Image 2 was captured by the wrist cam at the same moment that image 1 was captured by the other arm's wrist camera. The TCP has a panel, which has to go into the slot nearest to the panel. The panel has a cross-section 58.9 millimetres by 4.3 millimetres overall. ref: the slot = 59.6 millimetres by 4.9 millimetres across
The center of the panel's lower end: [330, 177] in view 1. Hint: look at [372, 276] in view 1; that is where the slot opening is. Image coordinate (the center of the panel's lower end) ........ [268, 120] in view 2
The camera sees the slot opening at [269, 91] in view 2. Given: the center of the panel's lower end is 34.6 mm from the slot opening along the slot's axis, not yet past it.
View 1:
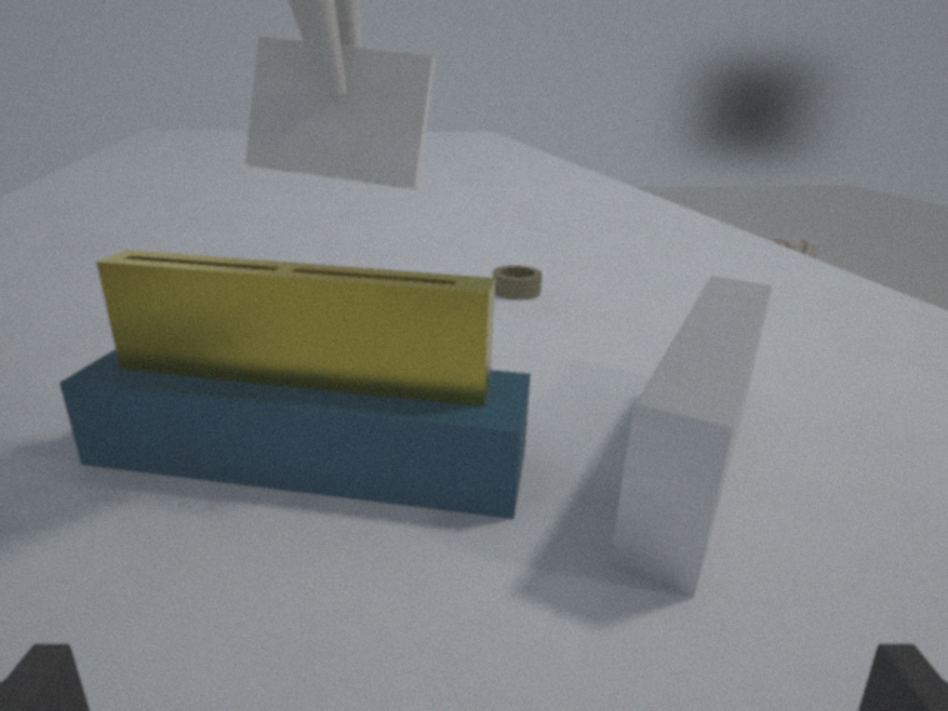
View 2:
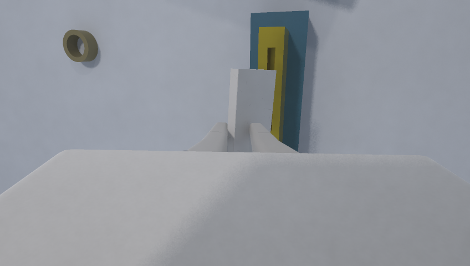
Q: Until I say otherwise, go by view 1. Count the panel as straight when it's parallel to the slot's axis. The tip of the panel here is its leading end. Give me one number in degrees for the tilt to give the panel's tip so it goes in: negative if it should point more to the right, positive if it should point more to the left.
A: -10°
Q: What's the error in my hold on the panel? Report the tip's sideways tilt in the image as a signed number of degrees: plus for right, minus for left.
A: -10°
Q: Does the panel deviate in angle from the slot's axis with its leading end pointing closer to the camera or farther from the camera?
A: Closer
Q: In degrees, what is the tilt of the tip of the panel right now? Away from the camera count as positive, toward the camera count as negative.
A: -15°
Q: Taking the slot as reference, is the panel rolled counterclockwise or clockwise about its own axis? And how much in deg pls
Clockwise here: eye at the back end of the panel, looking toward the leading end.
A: 2 deg clockwise
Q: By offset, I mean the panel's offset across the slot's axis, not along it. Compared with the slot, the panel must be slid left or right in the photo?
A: Right
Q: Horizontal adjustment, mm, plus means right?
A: 12.7 mm
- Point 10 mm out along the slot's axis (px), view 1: [371, 248]
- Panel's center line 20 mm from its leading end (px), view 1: [338, 115]
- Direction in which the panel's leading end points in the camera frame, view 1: [-0.15, 0.98, 0.13]
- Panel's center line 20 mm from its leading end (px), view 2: [252, 125]
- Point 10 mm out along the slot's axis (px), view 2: [267, 93]
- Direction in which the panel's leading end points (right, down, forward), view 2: [0.55, -0.17, 0.82]
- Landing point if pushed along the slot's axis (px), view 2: [274, 108]
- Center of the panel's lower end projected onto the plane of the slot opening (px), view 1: [336, 277]
